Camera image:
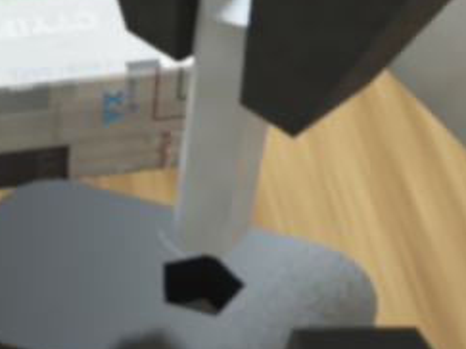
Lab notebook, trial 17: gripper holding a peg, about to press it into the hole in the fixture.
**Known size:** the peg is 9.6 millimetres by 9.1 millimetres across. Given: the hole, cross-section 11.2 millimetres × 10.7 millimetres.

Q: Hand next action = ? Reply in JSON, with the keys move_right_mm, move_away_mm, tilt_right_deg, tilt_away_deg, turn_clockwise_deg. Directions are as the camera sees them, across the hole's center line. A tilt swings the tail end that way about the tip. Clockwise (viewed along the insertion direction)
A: {"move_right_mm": 0.0, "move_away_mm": -0.3, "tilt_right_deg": 0, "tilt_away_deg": 0, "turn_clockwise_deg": 0}

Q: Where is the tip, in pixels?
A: (207, 229)

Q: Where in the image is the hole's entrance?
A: (200, 283)

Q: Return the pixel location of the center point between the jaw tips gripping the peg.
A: (244, 63)

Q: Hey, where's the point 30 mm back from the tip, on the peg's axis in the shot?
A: (238, 27)

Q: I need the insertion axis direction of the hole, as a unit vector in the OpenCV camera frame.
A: [-0.01, 0.64, 0.77]

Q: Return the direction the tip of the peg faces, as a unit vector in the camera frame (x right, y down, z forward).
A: [-0.01, 0.64, 0.77]

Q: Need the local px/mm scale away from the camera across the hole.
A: 5.7

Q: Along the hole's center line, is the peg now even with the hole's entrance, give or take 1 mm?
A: no

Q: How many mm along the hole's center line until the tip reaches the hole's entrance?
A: 9.5 mm

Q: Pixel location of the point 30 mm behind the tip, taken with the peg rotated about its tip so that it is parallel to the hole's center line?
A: (237, 26)

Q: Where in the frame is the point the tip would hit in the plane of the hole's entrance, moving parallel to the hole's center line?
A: (200, 282)

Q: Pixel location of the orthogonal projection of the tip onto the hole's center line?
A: (208, 231)

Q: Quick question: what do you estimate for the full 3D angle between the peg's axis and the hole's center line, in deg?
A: 0 degrees
